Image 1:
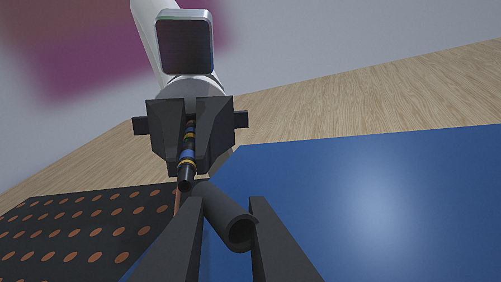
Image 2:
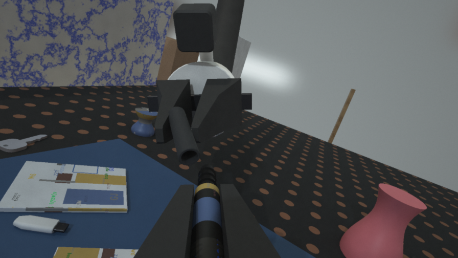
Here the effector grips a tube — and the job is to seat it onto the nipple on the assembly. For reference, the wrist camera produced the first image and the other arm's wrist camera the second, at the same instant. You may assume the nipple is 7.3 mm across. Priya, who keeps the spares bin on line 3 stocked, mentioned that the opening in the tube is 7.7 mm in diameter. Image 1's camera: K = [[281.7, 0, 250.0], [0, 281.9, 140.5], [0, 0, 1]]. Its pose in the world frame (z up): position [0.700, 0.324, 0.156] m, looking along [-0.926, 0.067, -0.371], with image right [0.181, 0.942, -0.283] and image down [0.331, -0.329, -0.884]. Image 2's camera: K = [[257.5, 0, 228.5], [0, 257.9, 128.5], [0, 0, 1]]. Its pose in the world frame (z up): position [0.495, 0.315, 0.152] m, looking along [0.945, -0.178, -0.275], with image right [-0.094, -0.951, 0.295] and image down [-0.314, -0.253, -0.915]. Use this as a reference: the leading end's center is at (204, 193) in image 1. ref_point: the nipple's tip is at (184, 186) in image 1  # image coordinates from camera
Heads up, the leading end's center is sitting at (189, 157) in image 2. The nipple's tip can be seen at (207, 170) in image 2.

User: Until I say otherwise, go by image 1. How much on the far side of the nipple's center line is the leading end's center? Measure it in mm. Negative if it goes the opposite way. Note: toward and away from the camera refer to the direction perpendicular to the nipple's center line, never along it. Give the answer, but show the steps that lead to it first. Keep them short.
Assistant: Image 1: leading end at (204, 193), nipple at (184, 186)
Image 2: leading end at (189, 157), nipple at (207, 170)
Let g be the gap along the axis, d the offset away from image 1's camera, and s the offset to the right in image 1
s ≈ 7.8 mm
In image 1 it looks 2.1 mm out along the axis: 0.43 g + 0.9 d - 0.07 s = 2.1
In image 2 it looks 5.9 mm out along the axis: 0.51 g - 0.86 d - 0.11 s = 5.9
Solving: g = 10.1 mm, d = -1.9 mm
Answer: -1.9

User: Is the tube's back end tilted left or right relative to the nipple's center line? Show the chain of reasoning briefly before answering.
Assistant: Leading end at (204, 193)
30 mm back along its center line: (229, 219)
If it were straight, that would be at (205, 242)
The difference has a component of 22.4 px right
At about 3.51 px/mm, that's 22.4 / 3.51 = 6.4 mm
Its back end leans asin(6.4 / 30) = 12° that way, so its leading end points left
Answer: right

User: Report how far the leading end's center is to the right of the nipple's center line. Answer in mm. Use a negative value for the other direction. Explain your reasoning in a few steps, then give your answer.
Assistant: Leading end at (204, 193), nipple at (184, 186)
Gap along the axis ≈ 10.2 mm
Pushed straight on, it lands at (204, 182)
Its miss has a component of 19.1 px right
Scale that way ≈ 2.44 px/mm
Offset = 19.1 / 2.44 = 7.8 mm
Answer: 7.8

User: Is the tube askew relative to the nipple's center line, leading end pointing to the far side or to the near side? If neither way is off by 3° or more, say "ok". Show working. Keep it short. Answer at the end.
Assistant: Leading end at (204, 193)
30 mm back along its center line: (229, 219)
If it were straight, that would be at (205, 242)
The difference has a component of 19.9 px to the near side
At about 3.07 px/mm, that's 19.9 / 3.07 = 6.5 mm
Its back end leans asin(6.5 / 30) = 13° that way, so its leading end points to the far side
Answer: far side
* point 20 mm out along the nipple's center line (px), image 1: (181, 211)
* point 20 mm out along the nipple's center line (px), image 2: (207, 149)
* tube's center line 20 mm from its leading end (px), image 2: (182, 133)
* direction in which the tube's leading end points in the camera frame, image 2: [0.31, 0.52, -0.80]
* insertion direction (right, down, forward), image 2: [0.08, 0.36, -0.93]
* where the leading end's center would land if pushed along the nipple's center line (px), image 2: (187, 168)

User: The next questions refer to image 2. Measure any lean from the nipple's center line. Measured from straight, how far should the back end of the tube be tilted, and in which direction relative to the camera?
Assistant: 10°, away from the camera

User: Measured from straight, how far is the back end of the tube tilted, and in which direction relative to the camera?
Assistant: 10°, toward the camera
